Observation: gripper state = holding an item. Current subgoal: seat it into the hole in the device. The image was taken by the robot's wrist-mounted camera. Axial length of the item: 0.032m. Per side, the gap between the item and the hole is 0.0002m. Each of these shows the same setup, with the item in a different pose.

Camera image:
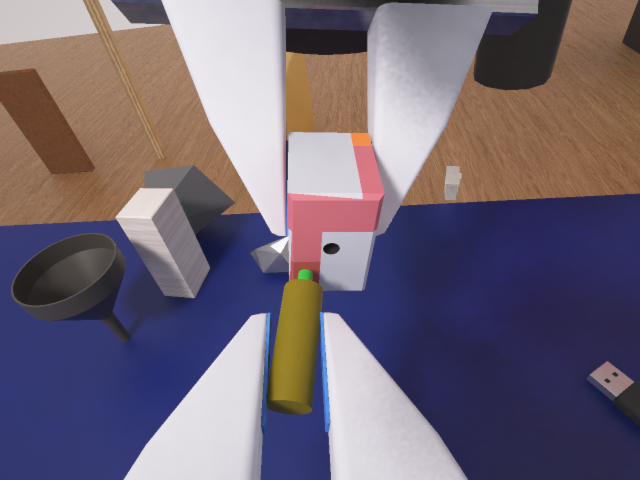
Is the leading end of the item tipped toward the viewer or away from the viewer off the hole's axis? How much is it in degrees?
5° toward
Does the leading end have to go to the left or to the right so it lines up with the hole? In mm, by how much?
6.5 mm right
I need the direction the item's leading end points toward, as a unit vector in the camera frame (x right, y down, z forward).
[0.09, -0.77, 0.63]
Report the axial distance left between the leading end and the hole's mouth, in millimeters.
1.8

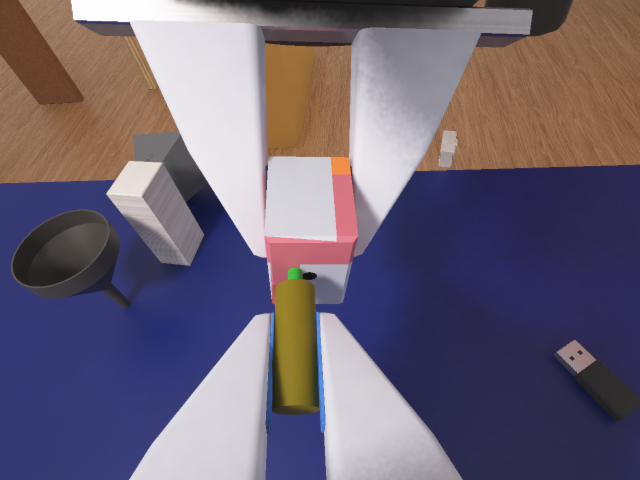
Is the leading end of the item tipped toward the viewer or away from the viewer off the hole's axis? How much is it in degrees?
0°
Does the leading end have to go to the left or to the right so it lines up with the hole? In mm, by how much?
3.4 mm right
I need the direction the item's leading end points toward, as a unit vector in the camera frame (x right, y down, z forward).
[-0.04, -0.82, 0.57]
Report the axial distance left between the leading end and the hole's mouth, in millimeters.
0.1

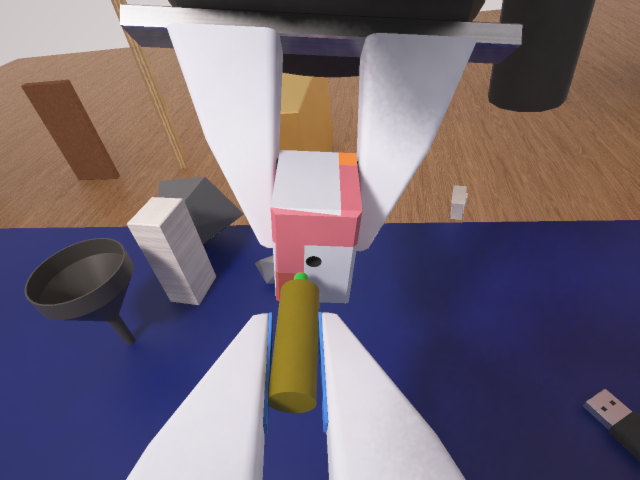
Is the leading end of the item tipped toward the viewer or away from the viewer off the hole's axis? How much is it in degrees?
0°
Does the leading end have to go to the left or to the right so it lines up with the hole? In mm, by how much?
2.9 mm right
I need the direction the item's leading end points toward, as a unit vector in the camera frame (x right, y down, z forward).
[0.02, -0.69, 0.73]
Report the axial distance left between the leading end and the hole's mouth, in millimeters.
2.7

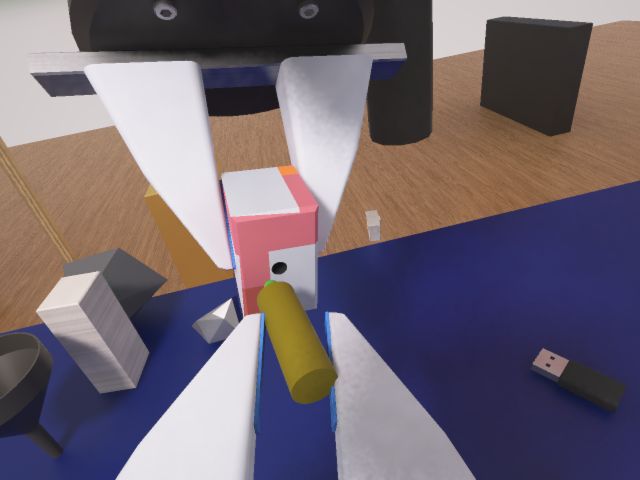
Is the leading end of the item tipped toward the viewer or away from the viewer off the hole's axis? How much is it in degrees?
0°
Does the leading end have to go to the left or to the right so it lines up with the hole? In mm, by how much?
3.4 mm right
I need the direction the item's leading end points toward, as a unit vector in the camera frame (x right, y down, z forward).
[-0.36, -0.50, 0.79]
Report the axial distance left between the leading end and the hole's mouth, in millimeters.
1.6

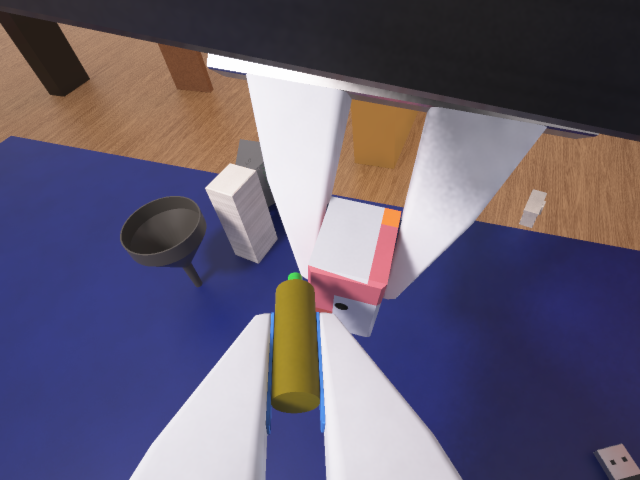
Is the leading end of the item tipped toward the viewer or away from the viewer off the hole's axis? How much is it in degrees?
13° away
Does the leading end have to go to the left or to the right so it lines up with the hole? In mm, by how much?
14.0 mm right
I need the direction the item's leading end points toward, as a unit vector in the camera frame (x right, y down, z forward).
[-0.05, -0.69, 0.73]
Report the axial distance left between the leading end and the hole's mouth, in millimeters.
3.3

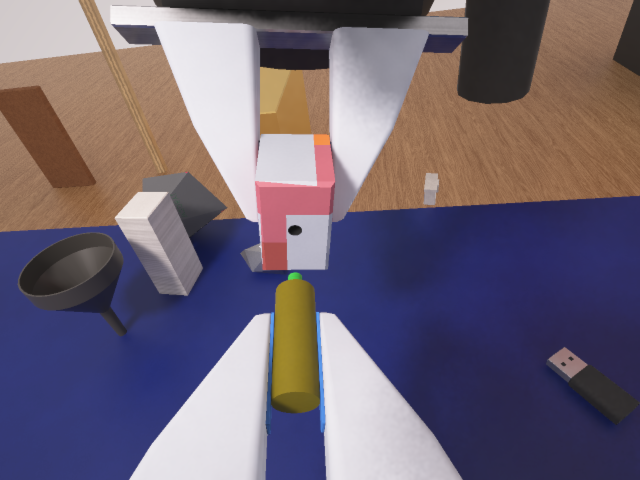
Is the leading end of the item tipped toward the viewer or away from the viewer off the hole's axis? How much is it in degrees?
0°
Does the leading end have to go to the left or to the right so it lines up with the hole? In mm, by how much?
0.0 mm
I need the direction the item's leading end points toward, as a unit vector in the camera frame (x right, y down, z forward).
[-0.05, -0.69, 0.73]
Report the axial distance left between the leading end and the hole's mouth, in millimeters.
17.3

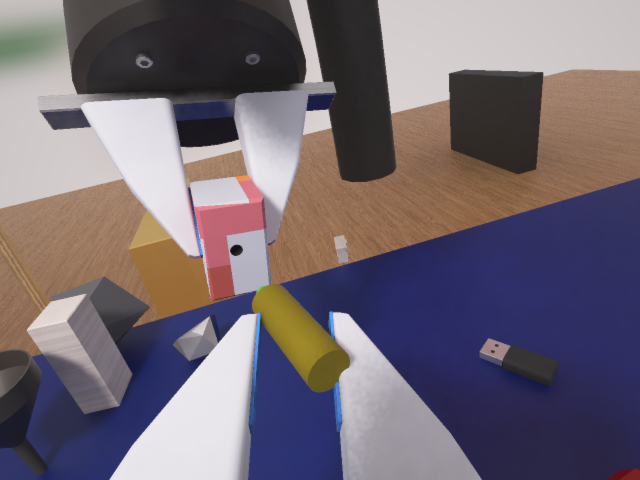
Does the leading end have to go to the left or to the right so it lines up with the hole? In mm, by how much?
2.3 mm left
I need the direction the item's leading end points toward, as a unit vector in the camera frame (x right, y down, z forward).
[-0.51, -0.36, 0.78]
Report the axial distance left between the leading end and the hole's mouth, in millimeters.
29.2

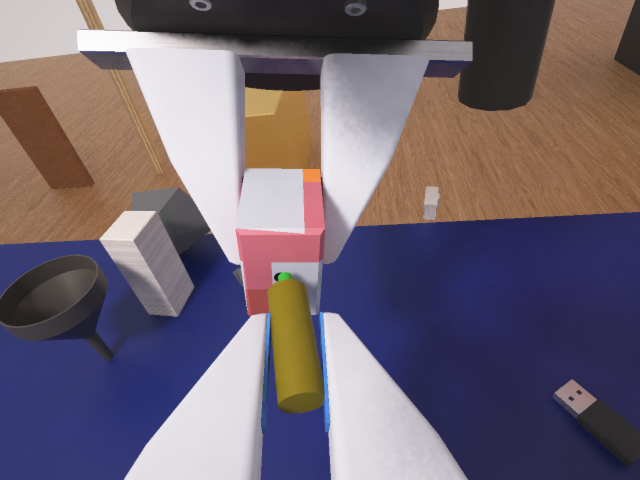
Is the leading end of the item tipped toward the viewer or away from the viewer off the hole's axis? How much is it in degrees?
1° toward
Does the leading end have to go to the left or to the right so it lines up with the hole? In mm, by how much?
0.9 mm left
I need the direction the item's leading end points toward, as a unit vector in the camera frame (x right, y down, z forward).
[-0.17, -0.70, 0.69]
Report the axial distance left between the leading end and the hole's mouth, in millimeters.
1.9
